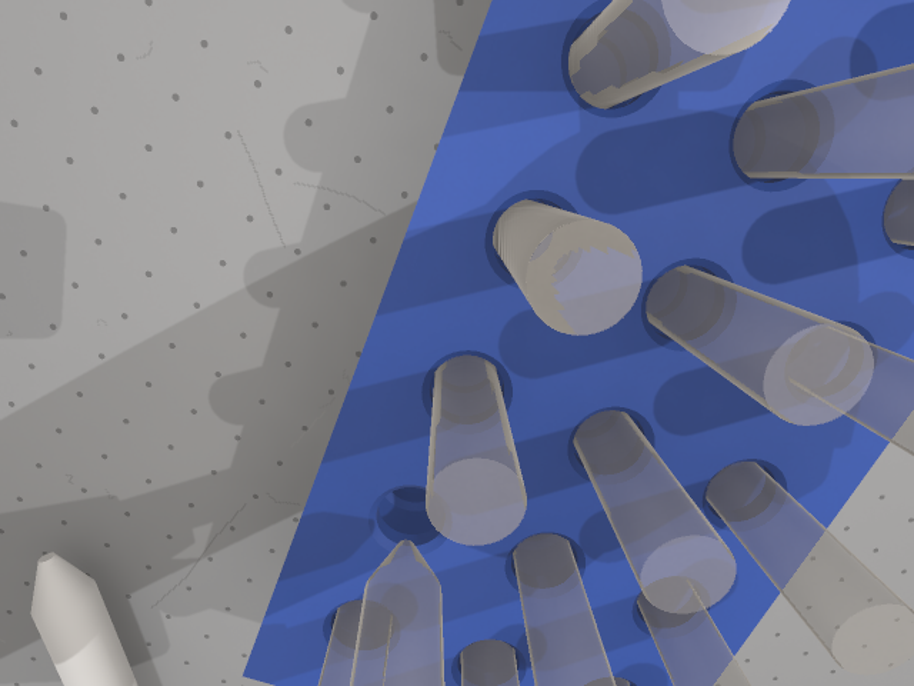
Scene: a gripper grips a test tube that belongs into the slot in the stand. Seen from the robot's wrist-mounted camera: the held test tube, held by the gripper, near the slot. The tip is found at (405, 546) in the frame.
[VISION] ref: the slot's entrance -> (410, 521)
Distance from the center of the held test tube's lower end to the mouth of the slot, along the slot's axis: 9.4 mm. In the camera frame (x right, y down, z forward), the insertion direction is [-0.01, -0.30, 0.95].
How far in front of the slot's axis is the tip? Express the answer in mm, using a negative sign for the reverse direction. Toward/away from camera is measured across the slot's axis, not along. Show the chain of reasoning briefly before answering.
Tip at (405, 546), slot at (410, 521)
Gap along the axis ≈ 9.4 mm
Pushed straight in, it lands at (409, 514)
Its miss has a component of 6.6 px toward the viewer
Scale that way ≈ 4.31 px/mm
Offset = 6.6 / 4.31 = 1.5 mm
Answer: 1.5
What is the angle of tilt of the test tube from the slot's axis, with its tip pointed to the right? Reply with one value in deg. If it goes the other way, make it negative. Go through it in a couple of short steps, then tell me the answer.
Tip at (405, 546)
20 mm back along its center line: (400, 640)
If it were straight, that would be at (394, 640)
The difference has a component of 5.3 px to the right
At about 6.97 px/mm, that's 5.3 / 6.97 = 0.8 mm
Its back end leans asin(0.8 / 20) = 2° that way, so its tip points to the left
Answer: -2
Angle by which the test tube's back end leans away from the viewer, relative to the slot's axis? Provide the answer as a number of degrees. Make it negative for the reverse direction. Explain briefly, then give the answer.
Tip at (405, 546)
20 mm back along its center line: (400, 640)
If it were straight, that would be at (394, 640)
The difference has a component of 0.7 px toward the viewer
At about 5.43 px/mm, that's 0.7 / 5.43 = 0.1 mm
Its back end leans asin(0.1 / 20) = 0° that way
Answer: 0
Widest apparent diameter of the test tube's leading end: 17 px
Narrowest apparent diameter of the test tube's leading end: 14 px
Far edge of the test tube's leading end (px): (405, 553)
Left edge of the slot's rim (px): (375, 518)
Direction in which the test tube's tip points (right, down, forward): [-0.05, -0.30, 0.95]
